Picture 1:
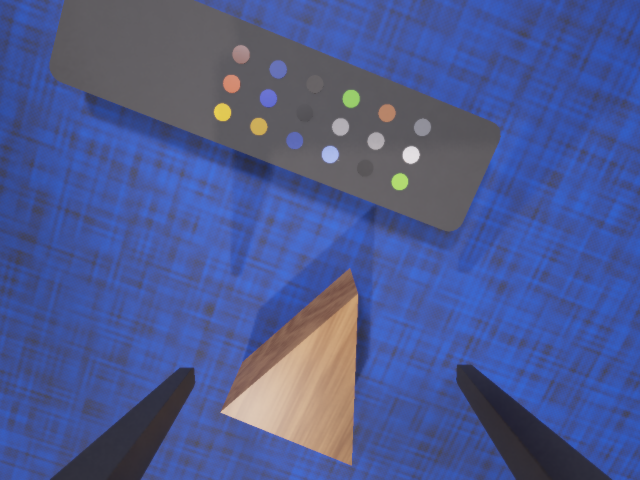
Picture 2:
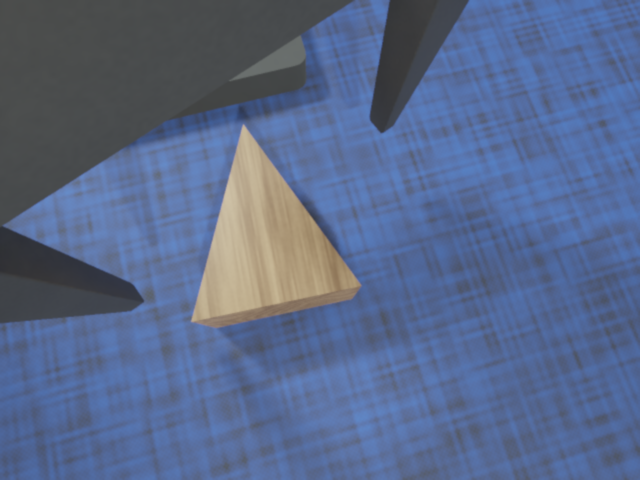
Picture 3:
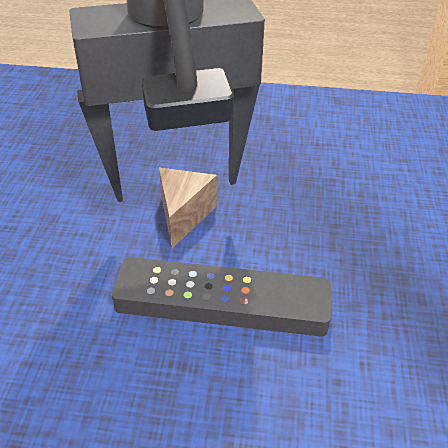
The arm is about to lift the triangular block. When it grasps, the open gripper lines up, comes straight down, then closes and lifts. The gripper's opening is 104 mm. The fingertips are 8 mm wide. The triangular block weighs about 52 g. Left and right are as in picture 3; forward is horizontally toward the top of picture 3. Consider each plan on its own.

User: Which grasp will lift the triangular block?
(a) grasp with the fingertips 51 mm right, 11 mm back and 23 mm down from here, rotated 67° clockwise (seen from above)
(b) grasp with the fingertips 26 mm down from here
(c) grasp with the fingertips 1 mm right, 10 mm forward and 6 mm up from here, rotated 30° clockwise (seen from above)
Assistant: (b)

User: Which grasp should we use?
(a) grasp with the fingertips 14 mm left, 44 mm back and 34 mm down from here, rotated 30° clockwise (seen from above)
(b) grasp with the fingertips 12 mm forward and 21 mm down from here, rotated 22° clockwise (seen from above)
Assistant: (b)

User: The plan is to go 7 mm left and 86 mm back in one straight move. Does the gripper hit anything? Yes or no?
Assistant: No

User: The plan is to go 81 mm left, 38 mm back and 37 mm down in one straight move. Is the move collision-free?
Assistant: No
